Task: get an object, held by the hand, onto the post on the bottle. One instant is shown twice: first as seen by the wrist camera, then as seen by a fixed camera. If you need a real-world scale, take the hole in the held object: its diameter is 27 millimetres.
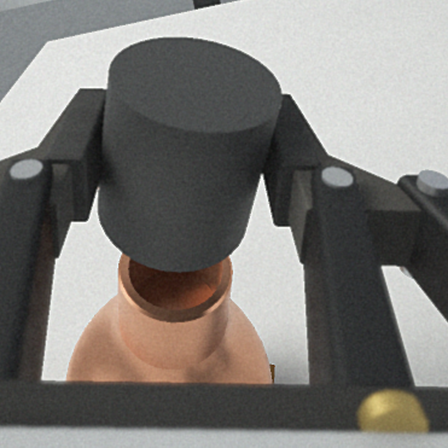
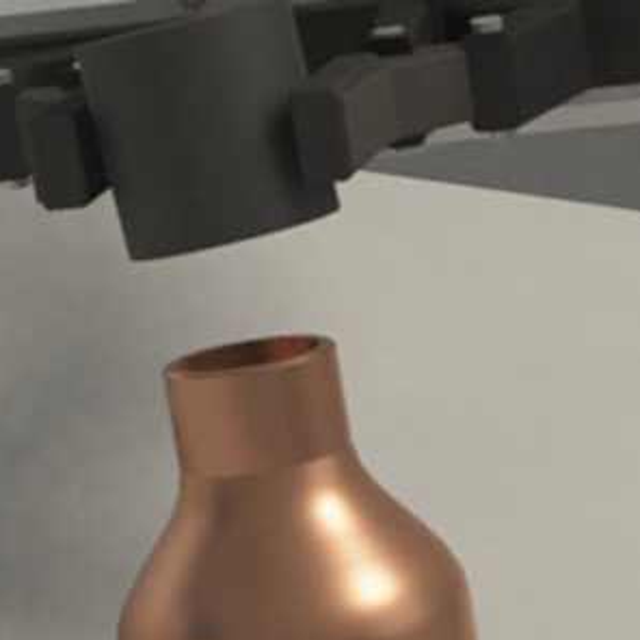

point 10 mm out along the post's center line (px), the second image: (237, 287)
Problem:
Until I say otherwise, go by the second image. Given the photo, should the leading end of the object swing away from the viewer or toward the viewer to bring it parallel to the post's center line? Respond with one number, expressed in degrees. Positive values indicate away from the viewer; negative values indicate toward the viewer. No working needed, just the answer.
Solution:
4
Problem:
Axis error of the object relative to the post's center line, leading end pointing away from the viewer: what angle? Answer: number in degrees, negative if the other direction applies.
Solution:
-4
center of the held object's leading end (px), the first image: (173, 204)
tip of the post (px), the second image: (248, 354)
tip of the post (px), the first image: (175, 265)
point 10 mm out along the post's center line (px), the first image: (177, 231)
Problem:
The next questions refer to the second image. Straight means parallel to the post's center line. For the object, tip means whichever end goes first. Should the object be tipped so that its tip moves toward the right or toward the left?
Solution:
Its tip should move toward the left.
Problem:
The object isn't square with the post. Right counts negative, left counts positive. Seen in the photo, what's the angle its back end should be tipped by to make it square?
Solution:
-4°
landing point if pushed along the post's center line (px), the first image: (170, 265)
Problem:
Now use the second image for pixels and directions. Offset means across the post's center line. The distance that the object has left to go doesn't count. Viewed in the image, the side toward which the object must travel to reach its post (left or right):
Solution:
Left
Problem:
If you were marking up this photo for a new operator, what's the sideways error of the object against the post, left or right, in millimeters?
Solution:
Right, 1.1 mm
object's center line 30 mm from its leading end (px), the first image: (194, 84)
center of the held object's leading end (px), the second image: (235, 234)
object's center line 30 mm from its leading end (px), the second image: (184, 33)
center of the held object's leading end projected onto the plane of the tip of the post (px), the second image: (256, 353)
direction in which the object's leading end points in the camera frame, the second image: [0.23, 0.96, 0.17]
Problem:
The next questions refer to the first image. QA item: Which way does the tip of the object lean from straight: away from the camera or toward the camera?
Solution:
The tip leans 2° away from the camera.
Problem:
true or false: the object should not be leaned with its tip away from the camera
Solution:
true
